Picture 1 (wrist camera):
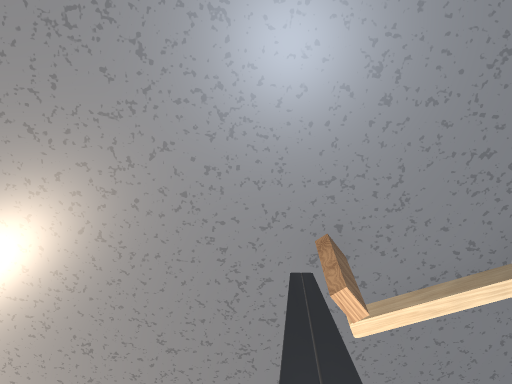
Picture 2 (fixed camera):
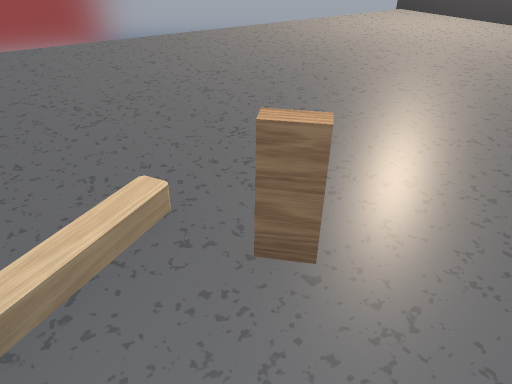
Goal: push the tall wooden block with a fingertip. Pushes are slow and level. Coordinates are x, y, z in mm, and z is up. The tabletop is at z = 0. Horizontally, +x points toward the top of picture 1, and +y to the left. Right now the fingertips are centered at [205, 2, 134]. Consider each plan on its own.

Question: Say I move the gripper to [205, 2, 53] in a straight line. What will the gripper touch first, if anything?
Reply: Nothing

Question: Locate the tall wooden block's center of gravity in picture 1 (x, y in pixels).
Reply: [339, 273]

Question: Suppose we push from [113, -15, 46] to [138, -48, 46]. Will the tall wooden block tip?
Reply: Yes
